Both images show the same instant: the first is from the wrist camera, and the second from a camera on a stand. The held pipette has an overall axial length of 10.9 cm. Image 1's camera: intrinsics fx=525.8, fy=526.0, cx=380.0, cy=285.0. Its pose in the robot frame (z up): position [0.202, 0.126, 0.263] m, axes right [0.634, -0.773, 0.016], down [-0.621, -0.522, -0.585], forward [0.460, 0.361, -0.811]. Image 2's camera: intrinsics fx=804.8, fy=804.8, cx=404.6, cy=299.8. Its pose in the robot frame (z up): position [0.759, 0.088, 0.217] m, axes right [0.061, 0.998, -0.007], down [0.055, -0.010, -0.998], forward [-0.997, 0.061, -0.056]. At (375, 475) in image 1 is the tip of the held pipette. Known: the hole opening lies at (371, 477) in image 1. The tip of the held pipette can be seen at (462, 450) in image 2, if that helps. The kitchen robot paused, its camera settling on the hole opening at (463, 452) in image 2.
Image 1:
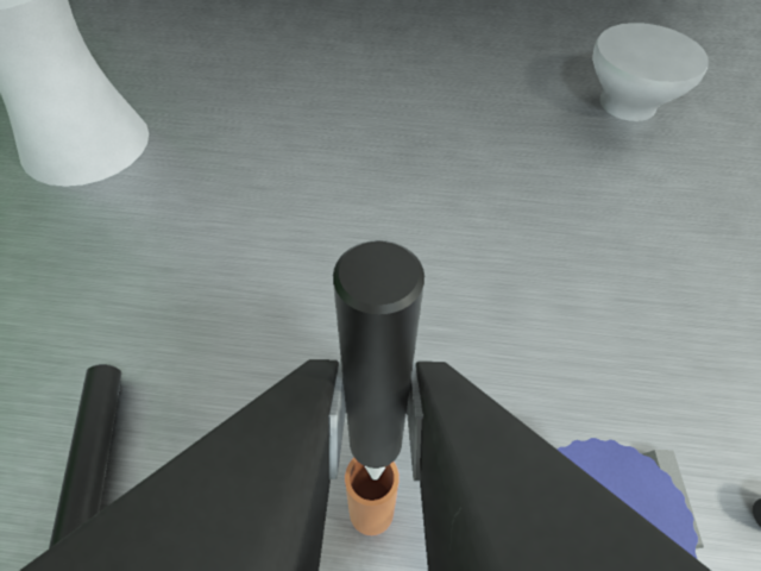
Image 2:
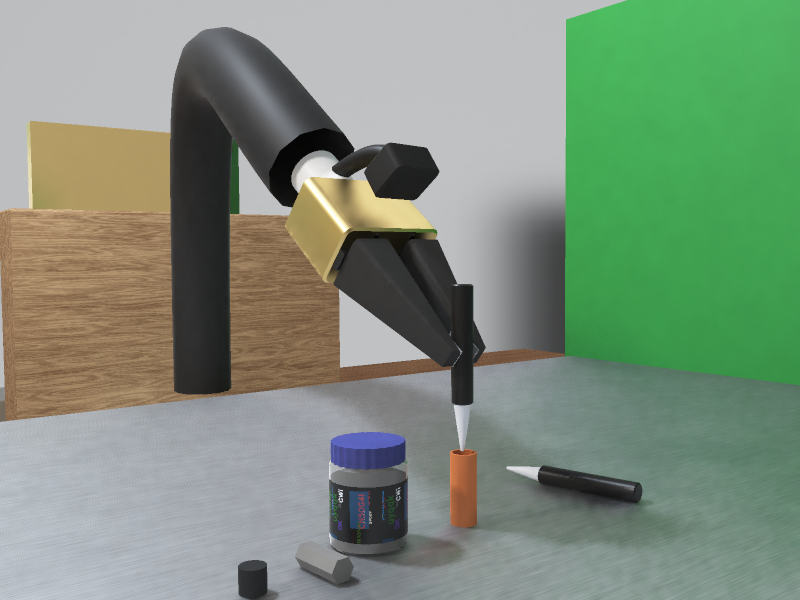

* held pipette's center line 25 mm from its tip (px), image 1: (375, 450)
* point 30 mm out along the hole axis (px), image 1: (372, 446)
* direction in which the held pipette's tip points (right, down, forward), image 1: [-0.01, 0.58, 0.81]
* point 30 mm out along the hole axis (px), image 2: (463, 407)
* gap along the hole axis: 1.2 mm
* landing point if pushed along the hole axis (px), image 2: (462, 452)
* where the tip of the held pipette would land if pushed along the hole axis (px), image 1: (375, 477)
